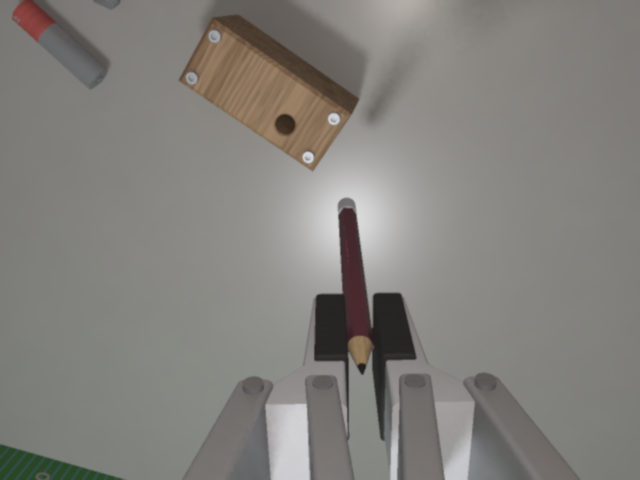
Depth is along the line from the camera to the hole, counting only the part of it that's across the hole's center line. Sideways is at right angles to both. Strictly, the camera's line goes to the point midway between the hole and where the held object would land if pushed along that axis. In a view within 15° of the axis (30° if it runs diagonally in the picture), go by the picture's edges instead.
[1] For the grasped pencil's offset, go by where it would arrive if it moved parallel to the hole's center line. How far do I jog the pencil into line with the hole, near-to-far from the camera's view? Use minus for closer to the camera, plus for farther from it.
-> -13.3 mm
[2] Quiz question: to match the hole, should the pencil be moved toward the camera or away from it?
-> Toward it
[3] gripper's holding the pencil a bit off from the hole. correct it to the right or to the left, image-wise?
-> to the left
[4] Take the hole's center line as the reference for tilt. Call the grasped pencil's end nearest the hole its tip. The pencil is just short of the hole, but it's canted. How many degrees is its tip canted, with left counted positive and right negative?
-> +8°
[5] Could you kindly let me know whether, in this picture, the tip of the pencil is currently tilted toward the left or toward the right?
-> The tip is tilted toward the left.
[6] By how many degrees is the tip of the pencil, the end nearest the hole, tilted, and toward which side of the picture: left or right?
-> 8° to the left
